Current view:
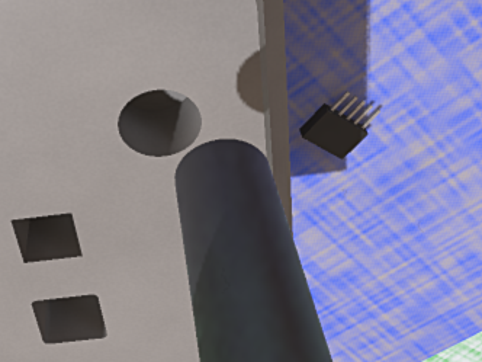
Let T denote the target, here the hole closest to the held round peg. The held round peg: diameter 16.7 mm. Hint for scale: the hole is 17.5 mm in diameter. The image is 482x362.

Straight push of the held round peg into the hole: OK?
Not yet. Move the held round peg 1.02 cm left and 0.56 cm farther from the camera. Then slide it straight in.
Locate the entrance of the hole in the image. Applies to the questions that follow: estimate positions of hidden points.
(159, 124)
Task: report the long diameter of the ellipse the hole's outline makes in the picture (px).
84 px
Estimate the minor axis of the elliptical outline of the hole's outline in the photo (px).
67 px
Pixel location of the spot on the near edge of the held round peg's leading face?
(217, 139)
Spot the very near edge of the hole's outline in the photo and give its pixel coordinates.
(153, 90)
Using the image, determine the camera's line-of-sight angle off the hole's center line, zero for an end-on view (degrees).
38 degrees
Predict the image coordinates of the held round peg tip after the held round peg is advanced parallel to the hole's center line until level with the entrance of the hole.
(205, 95)
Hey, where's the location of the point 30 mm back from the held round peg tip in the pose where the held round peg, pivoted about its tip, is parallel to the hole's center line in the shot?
(253, 328)
